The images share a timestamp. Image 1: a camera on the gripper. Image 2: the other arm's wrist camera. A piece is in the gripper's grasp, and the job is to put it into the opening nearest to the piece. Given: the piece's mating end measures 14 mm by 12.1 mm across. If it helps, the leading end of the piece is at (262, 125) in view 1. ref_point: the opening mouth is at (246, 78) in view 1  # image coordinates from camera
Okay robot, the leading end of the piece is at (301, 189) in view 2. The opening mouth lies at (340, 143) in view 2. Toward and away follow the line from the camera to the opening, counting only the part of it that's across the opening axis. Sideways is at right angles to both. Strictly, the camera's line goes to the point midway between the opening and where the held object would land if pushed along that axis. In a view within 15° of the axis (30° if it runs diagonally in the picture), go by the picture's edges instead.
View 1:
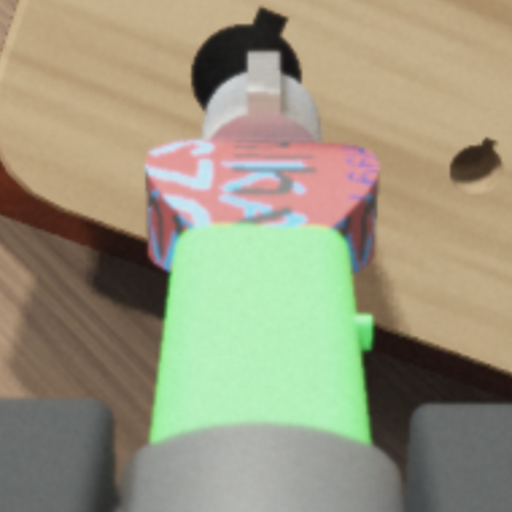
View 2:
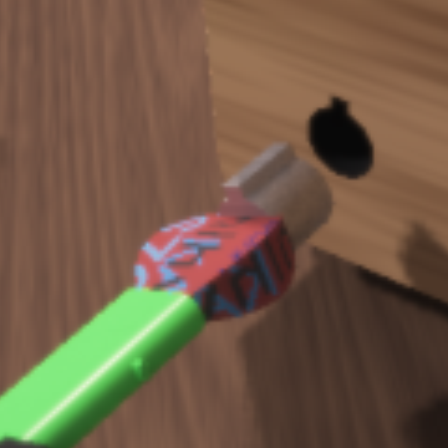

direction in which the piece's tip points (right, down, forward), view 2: [0.61, -0.59, 0.54]

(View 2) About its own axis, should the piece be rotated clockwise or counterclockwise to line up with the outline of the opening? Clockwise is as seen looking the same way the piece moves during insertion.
clockwise
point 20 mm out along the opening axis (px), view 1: (244, 145)
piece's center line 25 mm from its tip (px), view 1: (262, 226)
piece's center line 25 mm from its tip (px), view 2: (194, 283)

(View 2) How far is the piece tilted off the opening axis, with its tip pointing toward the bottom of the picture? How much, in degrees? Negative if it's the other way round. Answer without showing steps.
0
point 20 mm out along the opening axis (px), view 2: (261, 211)

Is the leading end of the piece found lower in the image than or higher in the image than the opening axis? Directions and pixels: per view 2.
lower

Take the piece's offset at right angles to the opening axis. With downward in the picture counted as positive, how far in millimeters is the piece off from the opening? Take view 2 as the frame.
+1.4 mm

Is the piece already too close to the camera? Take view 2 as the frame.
Yes
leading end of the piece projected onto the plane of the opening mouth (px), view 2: (350, 146)
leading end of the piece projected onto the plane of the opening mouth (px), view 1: (262, 83)

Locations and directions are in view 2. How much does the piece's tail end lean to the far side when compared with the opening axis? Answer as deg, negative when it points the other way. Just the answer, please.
0
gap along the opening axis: 12.8 mm
